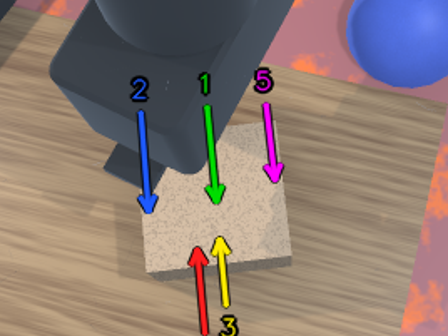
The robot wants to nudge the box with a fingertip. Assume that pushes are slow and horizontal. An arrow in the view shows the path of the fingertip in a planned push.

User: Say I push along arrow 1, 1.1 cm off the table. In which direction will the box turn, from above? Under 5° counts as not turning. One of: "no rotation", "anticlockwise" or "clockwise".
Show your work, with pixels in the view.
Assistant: The push goes from [207, 107] to [216, 200].
In the view, it goes mostly down.
The center of mass is at [216, 203].
The push's line passes through the center of mass.
Pushing down, through the center of mass, slides it with almost no turn.
Answer: no rotation
